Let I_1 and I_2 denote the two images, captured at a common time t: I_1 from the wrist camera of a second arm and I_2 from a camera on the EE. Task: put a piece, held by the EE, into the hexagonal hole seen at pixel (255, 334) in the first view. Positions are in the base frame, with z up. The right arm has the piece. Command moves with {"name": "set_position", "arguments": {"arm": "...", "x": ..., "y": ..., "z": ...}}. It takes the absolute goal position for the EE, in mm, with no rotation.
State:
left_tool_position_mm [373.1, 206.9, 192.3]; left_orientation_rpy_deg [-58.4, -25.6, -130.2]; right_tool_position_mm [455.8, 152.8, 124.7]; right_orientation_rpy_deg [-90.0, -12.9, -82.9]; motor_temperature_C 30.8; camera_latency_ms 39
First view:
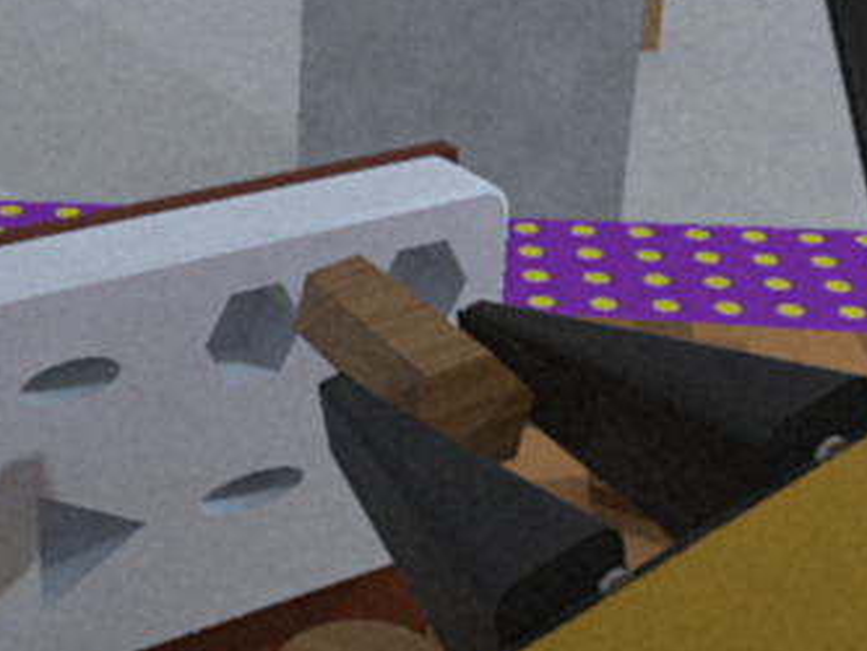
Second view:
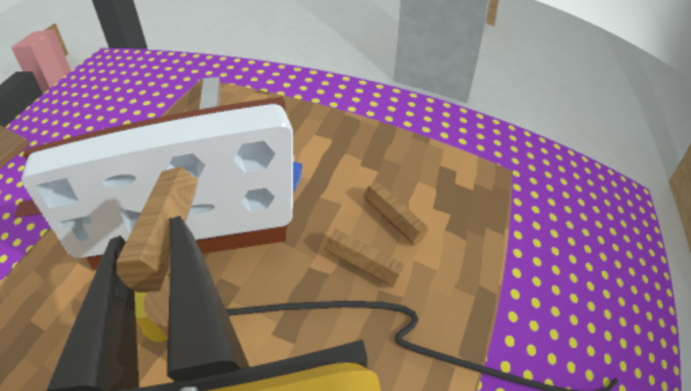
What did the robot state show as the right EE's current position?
[455.8, 152.8, 124.7]

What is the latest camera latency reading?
39 ms
